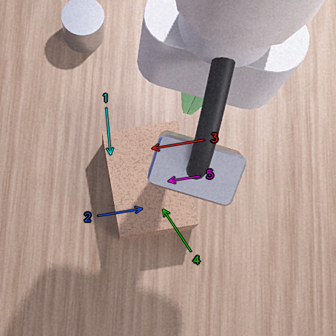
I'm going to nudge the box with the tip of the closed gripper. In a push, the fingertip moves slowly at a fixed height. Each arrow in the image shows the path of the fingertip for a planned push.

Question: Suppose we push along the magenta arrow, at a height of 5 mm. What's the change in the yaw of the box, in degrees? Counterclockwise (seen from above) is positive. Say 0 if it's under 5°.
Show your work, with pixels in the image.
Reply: The push goes from (199, 176) to (168, 181).
In the image, it goes mostly left.
The center of mass is at (147, 181).
The push's line passes through the center of mass.
Pushing left, through the center of mass, slides it with almost no turn.
Answer: 0
